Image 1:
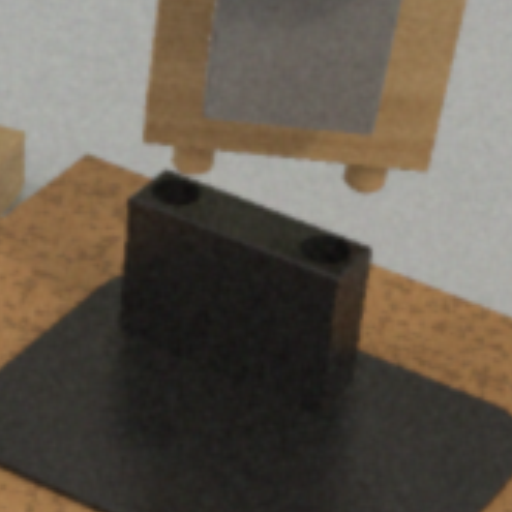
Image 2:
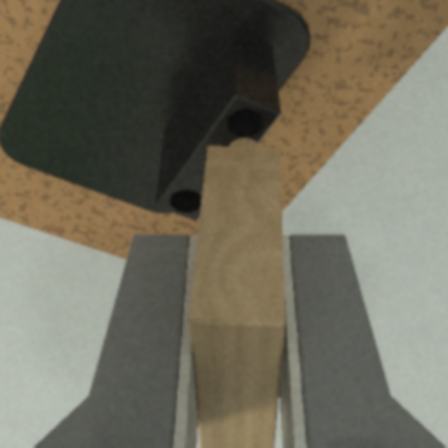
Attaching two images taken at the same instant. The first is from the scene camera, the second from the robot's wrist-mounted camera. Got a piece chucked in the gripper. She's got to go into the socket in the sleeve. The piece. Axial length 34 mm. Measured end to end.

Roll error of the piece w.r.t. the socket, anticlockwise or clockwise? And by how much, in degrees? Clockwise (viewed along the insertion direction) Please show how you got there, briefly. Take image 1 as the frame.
Across its leading end, its midline runs from (171, 163) to (384, 185)
Matched to the socket, that would run from (187, 134) to (370, 216)
So it's rolled about 30° anticlockwise
=> 30 deg anticlockwise
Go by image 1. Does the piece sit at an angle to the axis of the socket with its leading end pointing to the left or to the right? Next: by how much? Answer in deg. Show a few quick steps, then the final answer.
Leading end at (277, 174)
10 mm back along its center line: (288, 109)
If it were straight, that would be at (285, 106)
The difference has a component of 3.7 px to the right
At about 7.91 px/mm, that's 3.7 / 7.91 = 0.5 mm
Its rear end leans asin(0.5 / 10) = 3° that way, so its leading end points to the left
=> 3 deg left
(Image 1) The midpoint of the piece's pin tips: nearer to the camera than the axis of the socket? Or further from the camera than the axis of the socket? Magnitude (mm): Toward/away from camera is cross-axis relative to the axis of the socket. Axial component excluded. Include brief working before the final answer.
Image 1: leading end at (277, 174), socket at (249, 220)
Image 2: leading end at (244, 191), socket at (214, 163)
Let g be the gap along the axis, d the offset away from image 1's camera, and s the offset to the right in image 1
s ≈ 3.0 mm
In image 1 it looks 6.2 mm out along the axis: 0.84 g + 0.54 d = 6.2
In image 2 it looks 5.5 mm across the axis (right is positive): 1.0 d - 0.02 s = 5.5
Solving: g = 3.8 mm, d = 5.6 mm
=> 5.6 mm further
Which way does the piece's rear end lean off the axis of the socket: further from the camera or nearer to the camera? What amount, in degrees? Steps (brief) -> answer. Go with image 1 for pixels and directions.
If it were straight, the piece would be seen about 59° from end-on
It's seen about 55° from end-on
Its rear end leans 59 - 55 = 4° nearer to the camera, so its leading end points further from the camera
=> 4 deg nearer
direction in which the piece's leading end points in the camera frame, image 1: [-0.06, 0.69, 0.72]
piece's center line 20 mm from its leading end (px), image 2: (240, 296)
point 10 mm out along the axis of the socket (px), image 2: (214, 207)
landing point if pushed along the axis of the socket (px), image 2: (244, 176)
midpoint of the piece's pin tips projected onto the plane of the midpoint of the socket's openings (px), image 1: (274, 199)
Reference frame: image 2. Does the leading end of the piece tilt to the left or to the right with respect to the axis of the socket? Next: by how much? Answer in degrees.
4 deg right
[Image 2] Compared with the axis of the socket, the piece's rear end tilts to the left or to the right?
left
